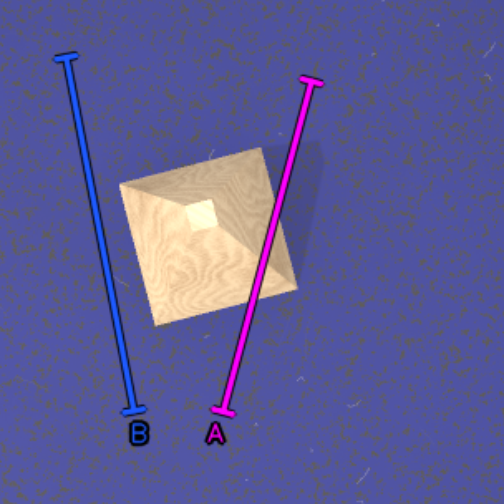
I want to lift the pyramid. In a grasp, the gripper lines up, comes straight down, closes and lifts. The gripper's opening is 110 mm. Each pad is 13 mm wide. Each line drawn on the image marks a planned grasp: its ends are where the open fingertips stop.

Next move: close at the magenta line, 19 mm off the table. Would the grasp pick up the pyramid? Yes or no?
No
